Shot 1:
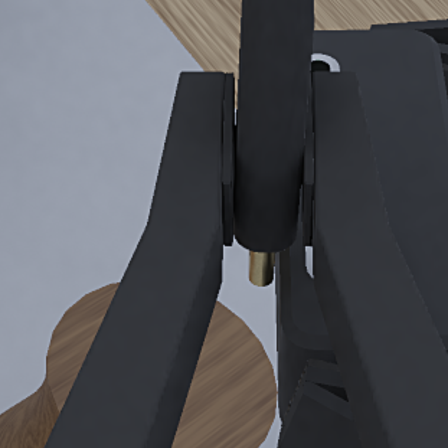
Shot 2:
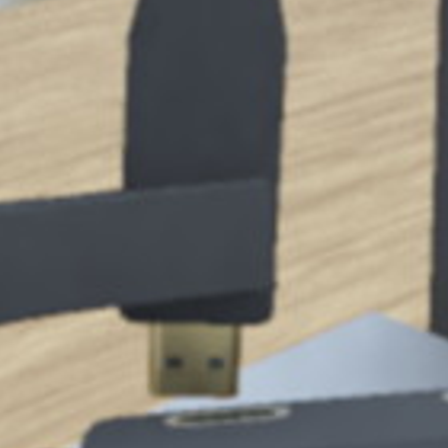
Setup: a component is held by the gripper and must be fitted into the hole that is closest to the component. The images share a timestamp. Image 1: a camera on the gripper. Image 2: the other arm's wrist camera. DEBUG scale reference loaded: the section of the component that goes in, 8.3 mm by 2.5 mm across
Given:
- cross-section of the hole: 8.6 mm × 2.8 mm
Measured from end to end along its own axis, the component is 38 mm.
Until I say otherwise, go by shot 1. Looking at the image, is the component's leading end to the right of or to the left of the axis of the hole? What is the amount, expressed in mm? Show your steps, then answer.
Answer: Tip at x=260, y=259, hole at x=329, y=244
Gap along the axis ≈ 0.5 mm
Pushed straight in, it lands at x=260, y=262
Its miss has a component of 67.8 px to the left
Scale that way ≈ 9.83 px/mm
Offset = 67.8 / 9.83 = 6.9 mm
Final answer: Left, 6.9 mm
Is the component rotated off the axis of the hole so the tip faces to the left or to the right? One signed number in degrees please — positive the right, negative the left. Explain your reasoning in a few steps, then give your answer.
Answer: Tip at x=260, y=259
20 mm back along its center line: x=271, y=102
If it were straight, that would be at x=262, y=116
The difference has a component of 7.2 px to the right
At about 10.88 px/mm, that's 7.2 / 10.88 = 0.7 mm
Its rear end leans asin(0.7 / 20) = 2° that way, so its tip points to the left
Final answer: -2
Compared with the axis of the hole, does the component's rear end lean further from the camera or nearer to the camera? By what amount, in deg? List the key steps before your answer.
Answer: If it were straight, the component would be seen about 40° from end-on
It's seen about 46° from end-on
Its rear end leans 46 - 40 = 6° further from the camera, so its tip points nearer to the camera
Final answer: Further, 6°
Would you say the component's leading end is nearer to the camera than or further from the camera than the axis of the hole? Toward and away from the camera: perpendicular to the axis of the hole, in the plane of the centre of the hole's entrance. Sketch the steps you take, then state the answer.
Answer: Shot 1: tip at x=260, y=259, hole at x=329, y=244
Shot 2: tip at x=193, y=396, hole at x=227, y=416
Let g be the gap along the axis, d the offset away from shot 1's camera, and s the offset to the right in shot 1
s ≈ -6.9 mm
In shot 1 it looks -2.0 mm out along the axis: 0.66 g + 0.75 d + 0.03 s = -2.0
In shot 2 it looks 2.0 mm out along the axis: 0.98 g - 0.22 s = 2.0
Solving: g = 0.5 mm, d = -2.8 mm
Final answer: Nearer
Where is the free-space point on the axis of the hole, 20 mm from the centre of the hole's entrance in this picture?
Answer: x=338, y=102
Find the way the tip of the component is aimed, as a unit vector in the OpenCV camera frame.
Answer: [-0.03, 0.79, 0.61]
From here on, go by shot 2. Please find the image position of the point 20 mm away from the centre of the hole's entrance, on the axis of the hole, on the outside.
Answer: x=211, y=180
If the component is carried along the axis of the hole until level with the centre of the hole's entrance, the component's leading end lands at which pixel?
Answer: x=193, y=402
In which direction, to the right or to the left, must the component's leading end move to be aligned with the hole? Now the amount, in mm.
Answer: Right, 2.8 mm
